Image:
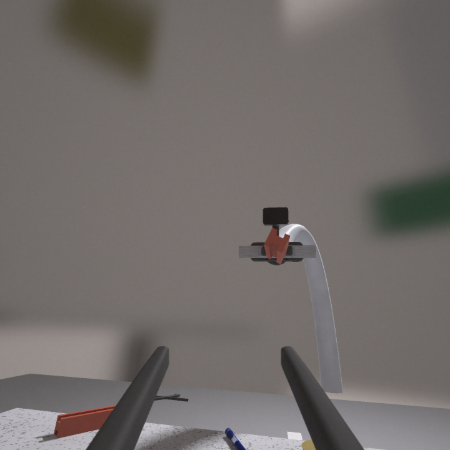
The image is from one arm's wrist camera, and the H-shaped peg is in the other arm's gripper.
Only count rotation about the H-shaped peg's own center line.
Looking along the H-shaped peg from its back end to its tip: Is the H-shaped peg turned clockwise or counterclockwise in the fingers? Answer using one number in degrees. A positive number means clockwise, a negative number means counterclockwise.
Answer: -26
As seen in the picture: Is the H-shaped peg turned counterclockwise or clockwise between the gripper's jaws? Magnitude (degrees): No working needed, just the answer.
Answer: Clockwise, 26°
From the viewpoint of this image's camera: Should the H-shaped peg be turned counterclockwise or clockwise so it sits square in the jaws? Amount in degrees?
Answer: Counterclockwise, 26°
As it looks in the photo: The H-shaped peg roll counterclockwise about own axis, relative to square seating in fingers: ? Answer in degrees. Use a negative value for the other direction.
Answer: -26
